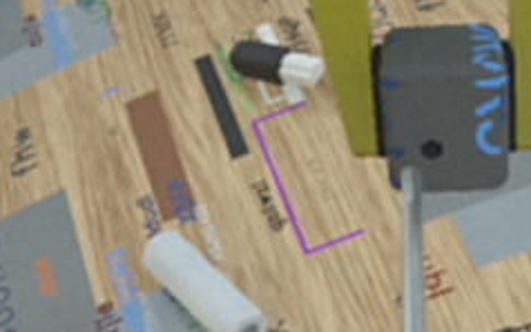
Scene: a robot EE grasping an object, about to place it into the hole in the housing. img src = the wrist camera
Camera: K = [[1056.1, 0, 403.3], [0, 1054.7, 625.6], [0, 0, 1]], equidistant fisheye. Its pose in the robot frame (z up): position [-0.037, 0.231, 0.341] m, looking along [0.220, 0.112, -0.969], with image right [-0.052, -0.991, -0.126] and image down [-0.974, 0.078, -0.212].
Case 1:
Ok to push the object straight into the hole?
No. Roll the object 8 deg anticlockwise, as seen from its back end. Move the object 3.0 mm to the right and 1.6 mm toward the viewer. Then guide it straight in.
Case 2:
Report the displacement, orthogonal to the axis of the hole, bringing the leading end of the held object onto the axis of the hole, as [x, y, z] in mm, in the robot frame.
[0.5, -3.2, 1.2]
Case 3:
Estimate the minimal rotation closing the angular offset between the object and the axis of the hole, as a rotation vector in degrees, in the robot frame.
[0, 0, 0]
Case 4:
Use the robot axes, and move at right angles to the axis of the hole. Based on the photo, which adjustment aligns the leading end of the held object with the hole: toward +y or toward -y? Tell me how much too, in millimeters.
3.2 mm -y
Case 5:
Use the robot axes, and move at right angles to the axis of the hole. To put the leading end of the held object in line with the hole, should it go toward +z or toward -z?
+z
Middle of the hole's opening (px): (431, 149)
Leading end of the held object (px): (411, 173)
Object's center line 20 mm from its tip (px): (412, 252)
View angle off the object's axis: 31 deg
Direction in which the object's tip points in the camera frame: [0.00, -0.82, 0.57]
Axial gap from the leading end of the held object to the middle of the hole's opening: 4.1 mm
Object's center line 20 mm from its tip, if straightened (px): (412, 252)
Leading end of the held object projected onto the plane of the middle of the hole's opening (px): (410, 159)
